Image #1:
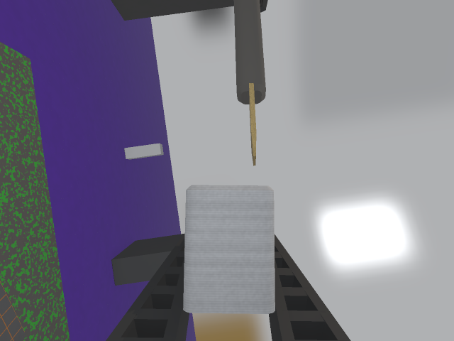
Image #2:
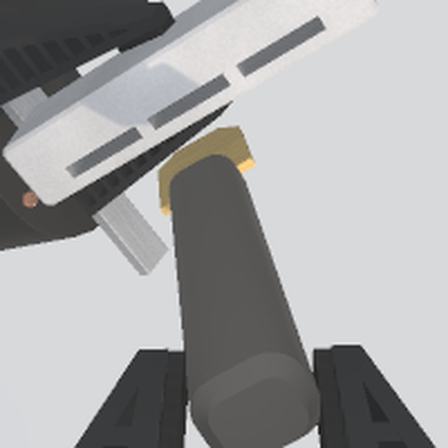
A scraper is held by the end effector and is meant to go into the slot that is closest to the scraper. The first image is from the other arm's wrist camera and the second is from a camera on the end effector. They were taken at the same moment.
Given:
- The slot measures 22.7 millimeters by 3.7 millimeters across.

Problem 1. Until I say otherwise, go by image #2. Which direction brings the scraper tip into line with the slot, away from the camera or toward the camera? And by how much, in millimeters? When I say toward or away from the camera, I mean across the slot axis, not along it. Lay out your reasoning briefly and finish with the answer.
Image #2: tip at (197, 141), slot at (188, 102)
Image #1: tip at (254, 161), slot at (240, 191)
Let g be the gap along the axis, d the offset away from image #2's camera, and s the offset to the right in image #2
s ≈ 4.7 mm
In image #2 it looks 8.1 mm out along the axis: 0.41 g + 0.91 d - 0.03 s = 8.1
In image #1 it looks 12.4 mm out along the axis: 1.0 g + 0.02 d - 0.02 s = 12.4
Solving: g = 12.4 mm, d = 3.5 mm
Answer: 3.5 mm toward
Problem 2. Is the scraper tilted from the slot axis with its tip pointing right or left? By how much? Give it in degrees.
8 degrees left
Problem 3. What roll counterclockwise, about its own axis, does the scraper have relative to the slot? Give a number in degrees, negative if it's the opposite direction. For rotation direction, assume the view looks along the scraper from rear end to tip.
-5
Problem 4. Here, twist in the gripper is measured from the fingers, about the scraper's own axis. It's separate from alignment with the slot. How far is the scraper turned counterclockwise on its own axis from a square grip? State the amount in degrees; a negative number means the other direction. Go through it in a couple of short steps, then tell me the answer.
Across its tip, its midline runs from (177, 153) to (218, 129)
Square in the fingers, that would run from (174, 143) to (221, 140)
So it's rolled about 27° counterclockwise
Answer: 27
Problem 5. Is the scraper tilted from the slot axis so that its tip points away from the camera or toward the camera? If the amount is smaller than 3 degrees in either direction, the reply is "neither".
Away
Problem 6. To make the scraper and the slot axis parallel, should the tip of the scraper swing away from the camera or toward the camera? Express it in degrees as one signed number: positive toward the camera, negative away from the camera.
11
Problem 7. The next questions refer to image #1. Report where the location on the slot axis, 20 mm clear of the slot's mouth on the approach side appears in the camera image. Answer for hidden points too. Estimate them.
(240, 142)
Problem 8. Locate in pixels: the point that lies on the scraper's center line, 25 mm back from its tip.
(251, 108)
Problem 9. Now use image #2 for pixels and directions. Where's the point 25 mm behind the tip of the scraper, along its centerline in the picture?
(205, 177)
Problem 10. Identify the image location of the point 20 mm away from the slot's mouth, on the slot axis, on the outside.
(177, 137)
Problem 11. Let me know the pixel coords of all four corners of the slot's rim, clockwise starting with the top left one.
(146, 118), (222, 73), (231, 85), (155, 130)
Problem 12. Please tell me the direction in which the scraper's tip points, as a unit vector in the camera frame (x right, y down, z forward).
[-0.09, -0.34, 0.94]
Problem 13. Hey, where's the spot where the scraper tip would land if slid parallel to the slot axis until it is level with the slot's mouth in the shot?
(203, 119)
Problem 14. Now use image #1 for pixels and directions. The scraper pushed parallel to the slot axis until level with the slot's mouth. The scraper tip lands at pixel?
(254, 191)
